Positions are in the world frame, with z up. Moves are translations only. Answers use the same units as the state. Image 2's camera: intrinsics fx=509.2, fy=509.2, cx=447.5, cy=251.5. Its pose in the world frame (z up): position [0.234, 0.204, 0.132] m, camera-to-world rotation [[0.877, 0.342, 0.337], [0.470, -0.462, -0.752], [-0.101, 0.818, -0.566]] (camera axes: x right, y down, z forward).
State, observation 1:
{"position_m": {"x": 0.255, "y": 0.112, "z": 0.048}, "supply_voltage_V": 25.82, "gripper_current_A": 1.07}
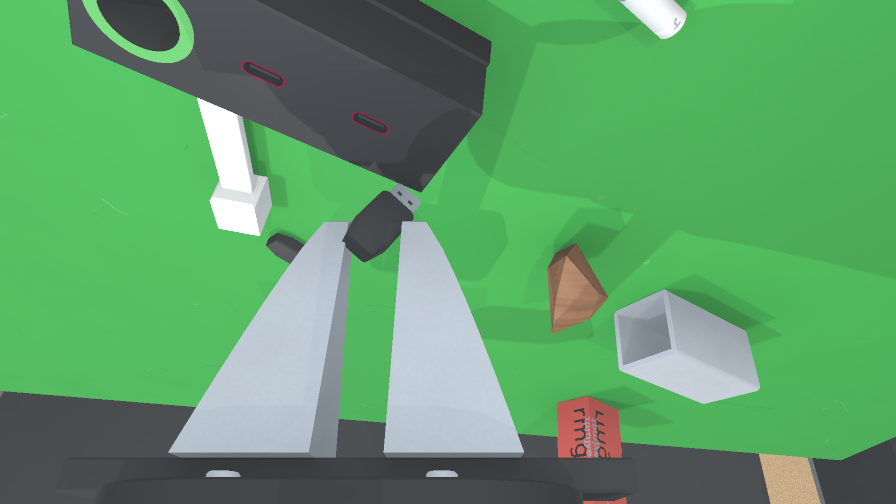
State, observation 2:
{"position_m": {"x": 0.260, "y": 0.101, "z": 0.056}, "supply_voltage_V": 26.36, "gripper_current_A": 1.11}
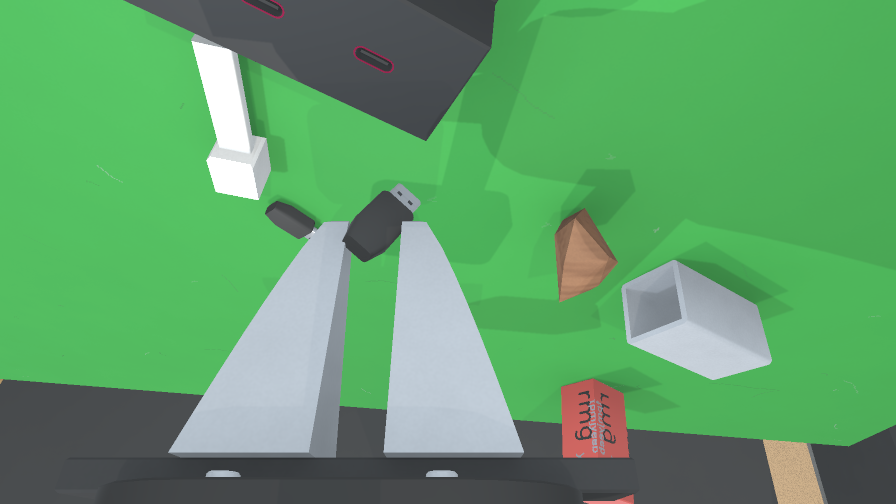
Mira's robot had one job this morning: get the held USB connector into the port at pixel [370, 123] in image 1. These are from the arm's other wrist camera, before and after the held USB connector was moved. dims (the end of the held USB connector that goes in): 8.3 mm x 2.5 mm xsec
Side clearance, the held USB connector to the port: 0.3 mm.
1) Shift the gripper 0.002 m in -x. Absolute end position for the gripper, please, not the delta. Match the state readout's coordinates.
{"x": 0.258, "y": 0.101, "z": 0.056}
